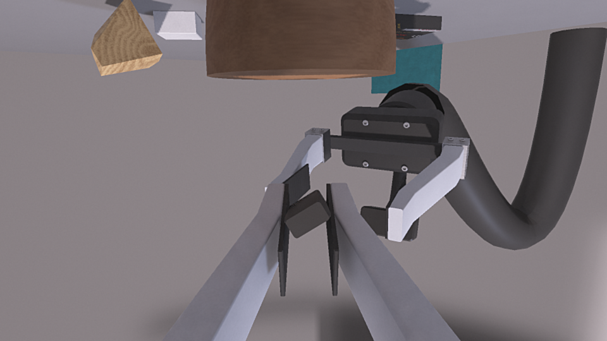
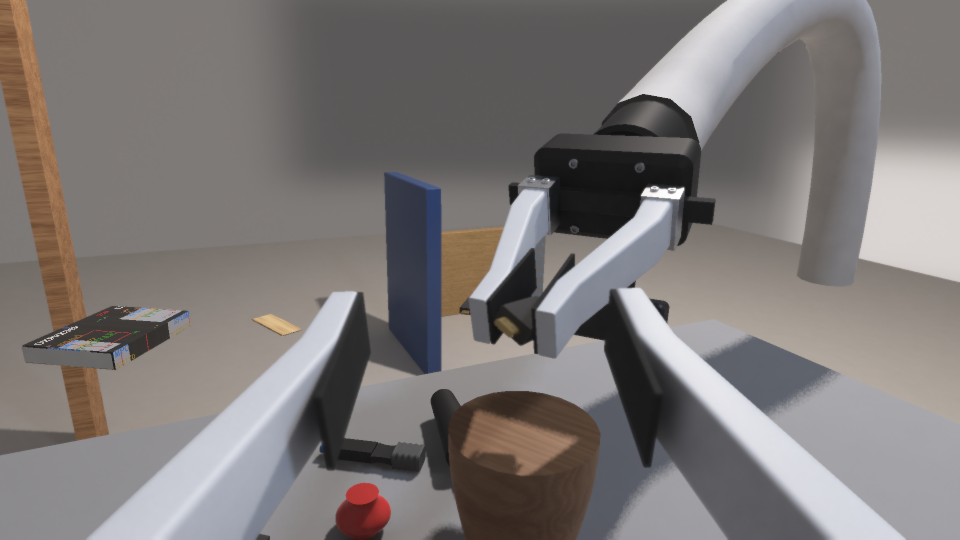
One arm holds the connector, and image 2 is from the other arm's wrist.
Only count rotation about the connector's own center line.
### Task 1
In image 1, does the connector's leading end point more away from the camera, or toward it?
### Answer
away

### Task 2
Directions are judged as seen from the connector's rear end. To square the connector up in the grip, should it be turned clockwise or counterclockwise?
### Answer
clockwise

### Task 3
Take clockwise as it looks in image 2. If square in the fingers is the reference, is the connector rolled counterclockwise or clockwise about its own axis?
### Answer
clockwise
